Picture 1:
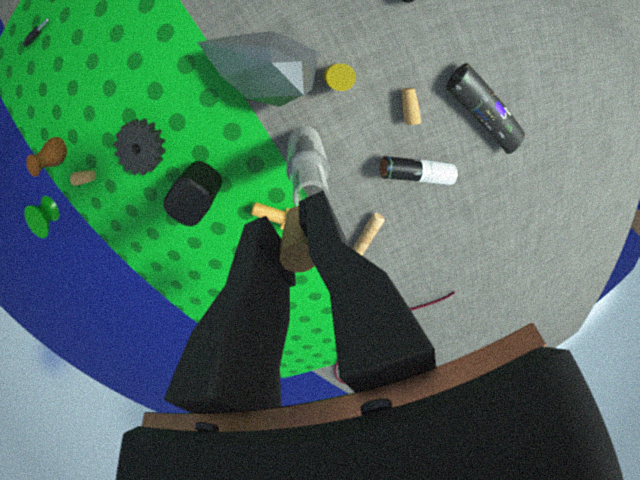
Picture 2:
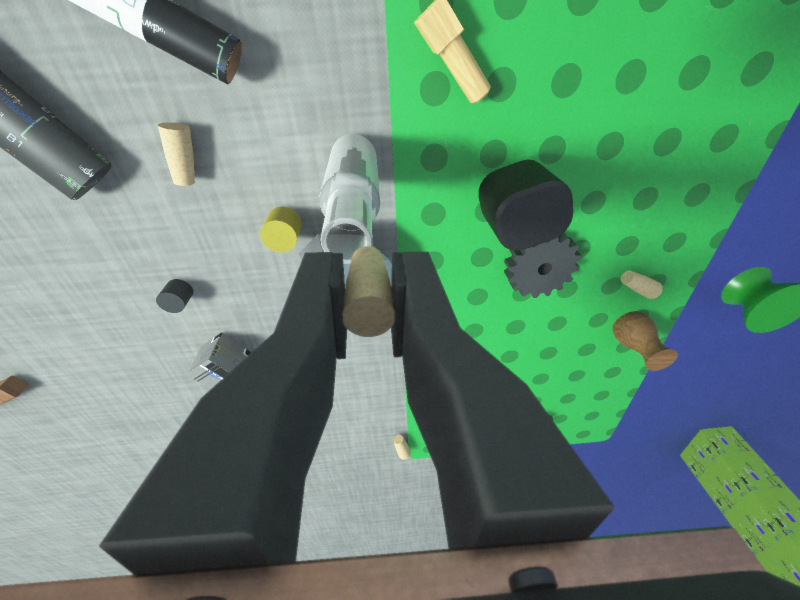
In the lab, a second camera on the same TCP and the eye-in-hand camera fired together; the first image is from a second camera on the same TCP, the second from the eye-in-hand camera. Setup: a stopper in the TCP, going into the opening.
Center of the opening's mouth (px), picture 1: (311, 198)
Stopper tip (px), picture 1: (297, 216)
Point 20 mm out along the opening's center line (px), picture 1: (314, 222)
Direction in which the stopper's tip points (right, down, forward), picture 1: [-0.08, -0.61, 0.79]
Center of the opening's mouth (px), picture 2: (346, 242)
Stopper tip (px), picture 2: (367, 260)
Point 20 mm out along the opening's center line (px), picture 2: (343, 276)
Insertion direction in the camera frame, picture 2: [-0.08, -0.61, 0.79]
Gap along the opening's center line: 1.1 cm
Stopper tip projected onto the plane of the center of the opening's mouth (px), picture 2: (367, 243)
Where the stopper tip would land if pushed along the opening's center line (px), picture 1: (297, 203)

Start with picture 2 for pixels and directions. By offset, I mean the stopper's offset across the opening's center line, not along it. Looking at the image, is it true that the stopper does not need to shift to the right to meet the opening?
Yes

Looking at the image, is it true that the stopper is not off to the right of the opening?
No
